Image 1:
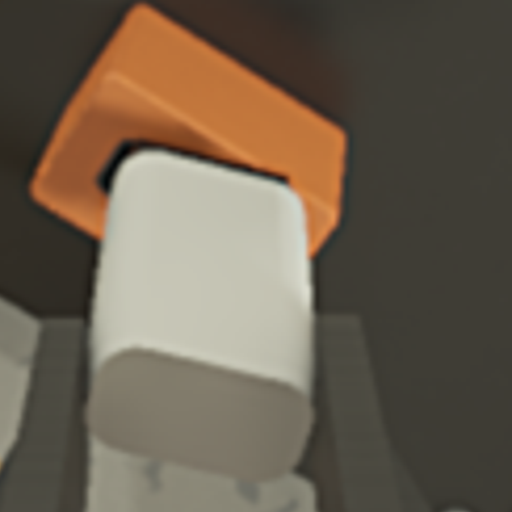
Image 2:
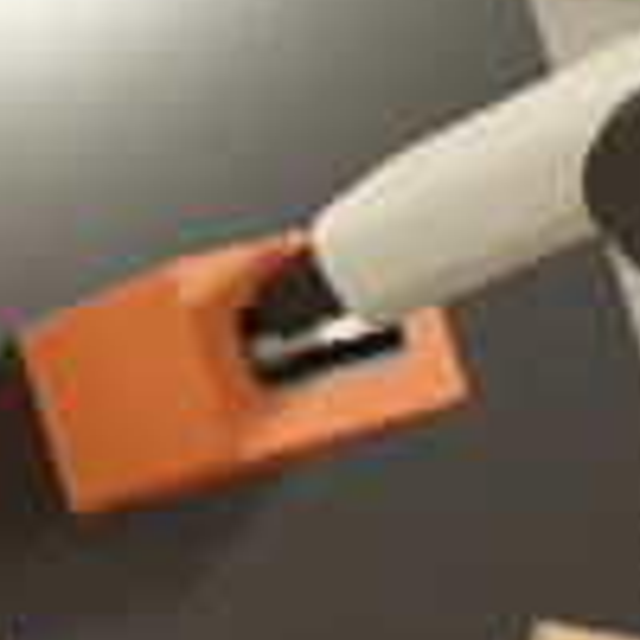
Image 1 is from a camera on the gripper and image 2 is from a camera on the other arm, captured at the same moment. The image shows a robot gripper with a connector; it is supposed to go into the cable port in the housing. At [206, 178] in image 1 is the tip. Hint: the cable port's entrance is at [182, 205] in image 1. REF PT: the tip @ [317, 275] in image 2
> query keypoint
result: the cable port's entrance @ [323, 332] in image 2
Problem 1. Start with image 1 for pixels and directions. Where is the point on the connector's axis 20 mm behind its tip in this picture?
[203, 269]
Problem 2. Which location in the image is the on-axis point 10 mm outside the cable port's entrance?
[170, 249]
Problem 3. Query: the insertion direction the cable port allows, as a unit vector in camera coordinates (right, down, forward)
[0.09, -0.45, 0.89]
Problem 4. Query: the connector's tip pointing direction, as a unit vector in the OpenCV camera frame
[0.00, -0.45, 0.89]
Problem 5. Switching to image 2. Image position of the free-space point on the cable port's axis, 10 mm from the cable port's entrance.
[407, 299]
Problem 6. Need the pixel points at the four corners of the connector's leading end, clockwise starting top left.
[246, 289], [353, 206], [386, 261], [281, 346]
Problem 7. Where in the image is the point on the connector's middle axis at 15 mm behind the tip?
[451, 211]
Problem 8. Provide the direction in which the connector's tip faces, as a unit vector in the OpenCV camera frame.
[-0.59, 0.28, 0.75]
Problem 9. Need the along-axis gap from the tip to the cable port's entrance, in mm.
1.1 mm
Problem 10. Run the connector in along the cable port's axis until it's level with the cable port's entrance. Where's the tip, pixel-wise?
[308, 278]
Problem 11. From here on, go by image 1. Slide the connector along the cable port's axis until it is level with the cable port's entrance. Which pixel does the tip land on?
[208, 174]
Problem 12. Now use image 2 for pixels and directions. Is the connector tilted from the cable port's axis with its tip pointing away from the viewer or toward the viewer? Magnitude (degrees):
toward, 4.7°
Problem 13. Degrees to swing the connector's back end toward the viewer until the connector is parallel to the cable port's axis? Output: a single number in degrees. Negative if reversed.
4.7
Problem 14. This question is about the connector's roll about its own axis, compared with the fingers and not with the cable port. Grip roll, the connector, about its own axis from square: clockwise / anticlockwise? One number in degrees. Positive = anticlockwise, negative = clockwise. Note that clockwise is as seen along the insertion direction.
-15.5
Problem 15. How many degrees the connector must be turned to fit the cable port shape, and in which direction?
16.9° clockwise
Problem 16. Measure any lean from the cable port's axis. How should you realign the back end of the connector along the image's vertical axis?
Tilt it down
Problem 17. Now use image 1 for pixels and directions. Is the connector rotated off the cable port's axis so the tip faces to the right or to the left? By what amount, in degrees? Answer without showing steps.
left, 5.2°
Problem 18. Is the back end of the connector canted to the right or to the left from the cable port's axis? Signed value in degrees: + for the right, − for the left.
5.2
